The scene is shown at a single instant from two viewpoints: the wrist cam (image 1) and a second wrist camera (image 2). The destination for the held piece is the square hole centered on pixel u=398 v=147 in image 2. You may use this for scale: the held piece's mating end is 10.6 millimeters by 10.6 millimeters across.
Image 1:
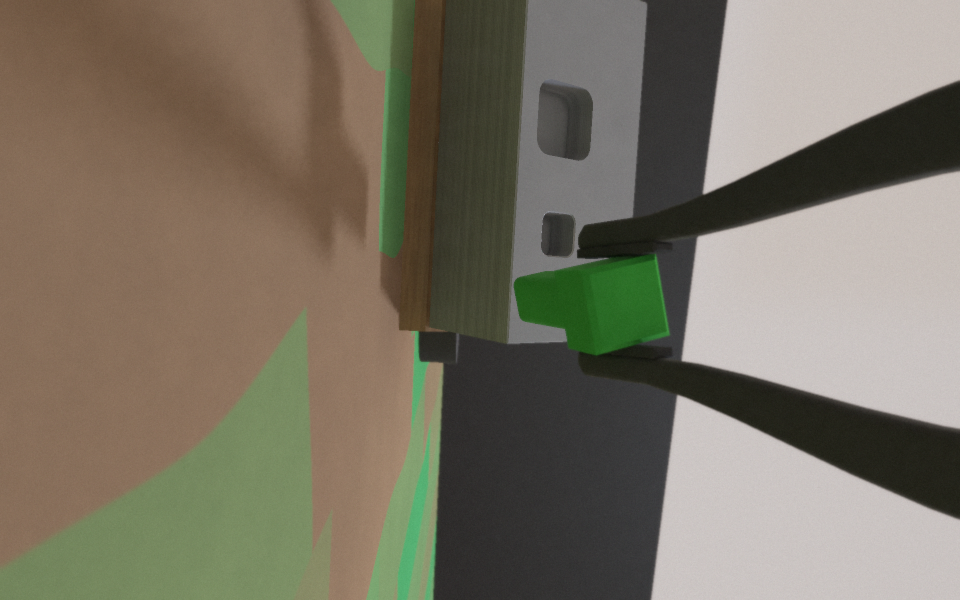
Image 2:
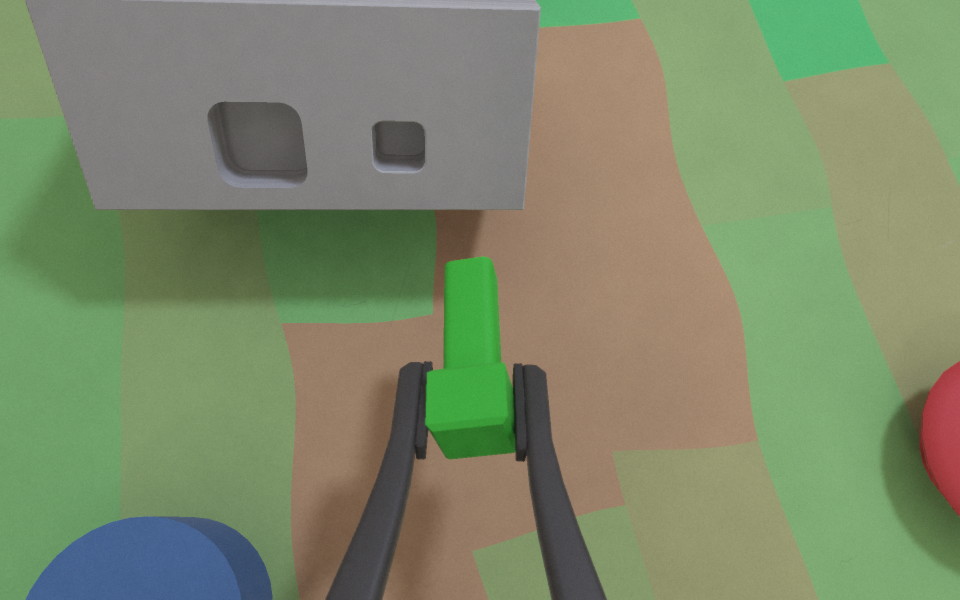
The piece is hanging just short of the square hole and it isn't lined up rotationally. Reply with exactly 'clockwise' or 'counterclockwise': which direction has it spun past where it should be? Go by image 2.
counterclockwise
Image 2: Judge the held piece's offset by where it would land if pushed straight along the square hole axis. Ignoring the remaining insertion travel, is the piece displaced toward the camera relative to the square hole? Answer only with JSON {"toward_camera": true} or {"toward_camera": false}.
{"toward_camera": false}
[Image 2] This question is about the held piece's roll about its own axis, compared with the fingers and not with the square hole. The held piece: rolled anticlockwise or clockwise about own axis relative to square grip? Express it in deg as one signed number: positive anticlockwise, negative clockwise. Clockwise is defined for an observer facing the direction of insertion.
12
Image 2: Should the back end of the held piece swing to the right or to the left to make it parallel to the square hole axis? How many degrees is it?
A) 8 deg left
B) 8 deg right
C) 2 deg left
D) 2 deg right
D
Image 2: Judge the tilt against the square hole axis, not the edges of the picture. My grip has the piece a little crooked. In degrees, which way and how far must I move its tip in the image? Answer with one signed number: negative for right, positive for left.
2°
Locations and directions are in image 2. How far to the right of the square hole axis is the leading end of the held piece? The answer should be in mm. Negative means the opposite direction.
15.2
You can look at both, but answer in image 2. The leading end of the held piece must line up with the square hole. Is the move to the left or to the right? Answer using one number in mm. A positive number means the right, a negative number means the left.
-15.2
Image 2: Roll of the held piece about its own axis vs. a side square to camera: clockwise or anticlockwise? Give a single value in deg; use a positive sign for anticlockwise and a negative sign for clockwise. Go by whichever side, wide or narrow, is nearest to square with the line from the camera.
11
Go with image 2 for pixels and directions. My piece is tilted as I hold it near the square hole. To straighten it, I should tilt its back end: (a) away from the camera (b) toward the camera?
b
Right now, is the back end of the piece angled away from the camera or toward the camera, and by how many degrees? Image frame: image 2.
Away from the camera, 18 degrees
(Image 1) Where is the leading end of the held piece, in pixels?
(537, 296)
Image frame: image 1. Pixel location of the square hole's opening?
(558, 234)
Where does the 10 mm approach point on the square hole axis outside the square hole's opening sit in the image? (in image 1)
(585, 234)
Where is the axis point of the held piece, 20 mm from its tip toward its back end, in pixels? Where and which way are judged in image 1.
(576, 299)
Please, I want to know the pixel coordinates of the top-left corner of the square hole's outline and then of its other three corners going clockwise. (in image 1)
(543, 211), (575, 215), (572, 257), (541, 254)
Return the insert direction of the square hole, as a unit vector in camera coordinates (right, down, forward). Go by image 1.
[-0.59, -0.08, 0.81]
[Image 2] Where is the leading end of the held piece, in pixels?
(471, 274)
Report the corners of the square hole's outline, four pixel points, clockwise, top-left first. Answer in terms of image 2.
(370, 122), (424, 122), (425, 171), (374, 171)
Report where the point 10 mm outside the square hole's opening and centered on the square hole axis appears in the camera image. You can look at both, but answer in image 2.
(397, 166)
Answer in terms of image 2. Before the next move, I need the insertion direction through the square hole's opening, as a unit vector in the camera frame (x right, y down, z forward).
[-0.07, -0.58, 0.81]
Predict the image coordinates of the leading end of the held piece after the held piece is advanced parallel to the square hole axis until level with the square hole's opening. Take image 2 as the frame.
(467, 234)
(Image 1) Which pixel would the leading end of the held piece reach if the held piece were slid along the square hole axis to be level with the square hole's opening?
(490, 291)
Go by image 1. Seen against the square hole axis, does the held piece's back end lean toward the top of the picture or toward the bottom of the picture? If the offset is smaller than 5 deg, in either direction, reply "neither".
neither
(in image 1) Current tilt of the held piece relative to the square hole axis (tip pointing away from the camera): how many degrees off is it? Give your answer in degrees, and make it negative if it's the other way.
18
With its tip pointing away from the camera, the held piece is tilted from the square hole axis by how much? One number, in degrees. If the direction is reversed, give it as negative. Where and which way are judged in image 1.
18
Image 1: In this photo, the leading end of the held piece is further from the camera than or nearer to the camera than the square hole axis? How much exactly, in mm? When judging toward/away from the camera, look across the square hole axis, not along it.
nearer, 22.1 mm
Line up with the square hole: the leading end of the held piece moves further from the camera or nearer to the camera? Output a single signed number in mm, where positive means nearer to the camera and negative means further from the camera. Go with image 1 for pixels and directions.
-22.1
